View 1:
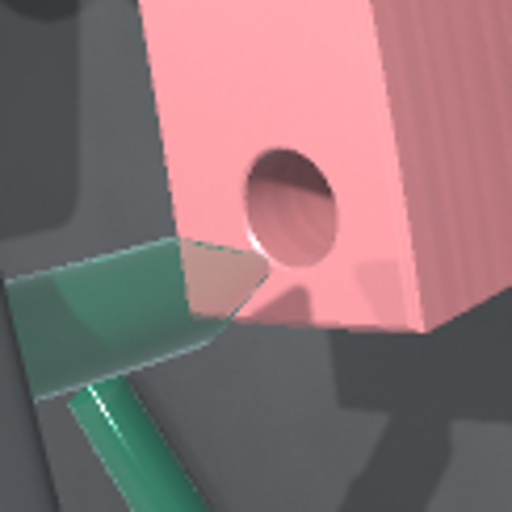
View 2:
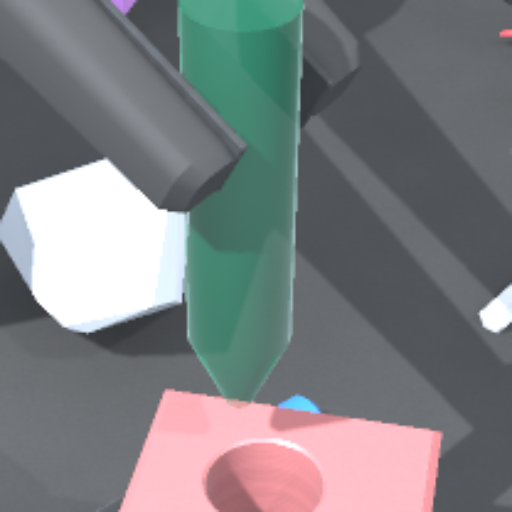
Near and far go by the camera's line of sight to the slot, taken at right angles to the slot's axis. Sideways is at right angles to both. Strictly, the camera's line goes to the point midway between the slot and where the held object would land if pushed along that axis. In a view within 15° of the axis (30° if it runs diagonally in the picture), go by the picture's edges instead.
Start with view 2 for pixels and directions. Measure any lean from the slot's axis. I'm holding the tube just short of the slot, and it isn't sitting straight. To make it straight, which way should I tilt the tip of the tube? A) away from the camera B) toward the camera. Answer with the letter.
B

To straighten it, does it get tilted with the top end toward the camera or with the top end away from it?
Top away

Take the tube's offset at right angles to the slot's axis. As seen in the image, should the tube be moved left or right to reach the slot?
Right

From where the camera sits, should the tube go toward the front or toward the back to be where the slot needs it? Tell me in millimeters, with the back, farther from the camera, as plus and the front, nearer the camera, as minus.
-4.5 mm

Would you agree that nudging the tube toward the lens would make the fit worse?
No

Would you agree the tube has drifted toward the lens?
No
